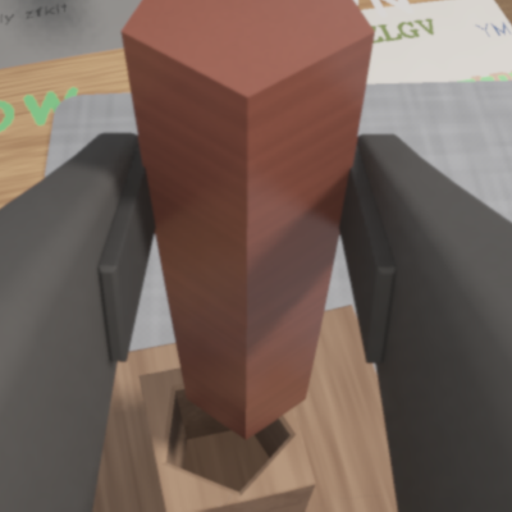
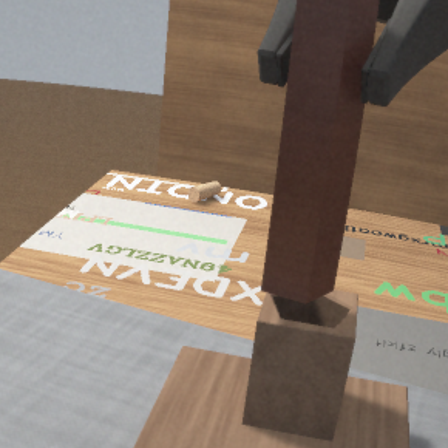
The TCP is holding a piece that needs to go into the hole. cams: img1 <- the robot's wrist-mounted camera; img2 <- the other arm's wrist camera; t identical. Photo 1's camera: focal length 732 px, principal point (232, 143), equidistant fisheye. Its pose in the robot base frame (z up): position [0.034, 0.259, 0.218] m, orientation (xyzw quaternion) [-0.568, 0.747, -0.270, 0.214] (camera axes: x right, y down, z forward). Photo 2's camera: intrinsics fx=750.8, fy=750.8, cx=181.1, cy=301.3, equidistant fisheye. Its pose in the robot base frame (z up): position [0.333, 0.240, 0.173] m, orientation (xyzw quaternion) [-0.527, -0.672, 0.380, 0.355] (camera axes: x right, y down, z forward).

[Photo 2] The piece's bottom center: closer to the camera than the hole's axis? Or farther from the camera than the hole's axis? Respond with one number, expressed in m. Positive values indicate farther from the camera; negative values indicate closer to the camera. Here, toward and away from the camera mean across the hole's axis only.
-0.0066
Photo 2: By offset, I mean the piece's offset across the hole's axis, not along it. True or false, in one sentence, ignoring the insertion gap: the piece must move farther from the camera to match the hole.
True, it must move farther from the camera.
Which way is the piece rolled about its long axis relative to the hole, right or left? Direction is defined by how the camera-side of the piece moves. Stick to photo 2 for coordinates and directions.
Left
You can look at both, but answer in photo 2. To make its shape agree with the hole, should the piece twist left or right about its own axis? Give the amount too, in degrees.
Right, 14°
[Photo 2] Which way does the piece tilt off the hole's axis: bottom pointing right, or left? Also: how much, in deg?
0°
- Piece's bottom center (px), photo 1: (246, 381)
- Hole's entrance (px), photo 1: (224, 429)
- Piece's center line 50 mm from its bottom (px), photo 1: (247, 271)
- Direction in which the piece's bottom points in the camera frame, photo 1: [0.01, 0.65, 0.76]
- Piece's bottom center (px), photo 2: (294, 285)
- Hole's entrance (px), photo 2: (310, 306)
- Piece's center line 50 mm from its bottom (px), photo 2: (314, 147)
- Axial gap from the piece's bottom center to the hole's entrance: 0.0104 m
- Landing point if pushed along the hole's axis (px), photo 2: (290, 311)
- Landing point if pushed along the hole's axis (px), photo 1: (246, 397)
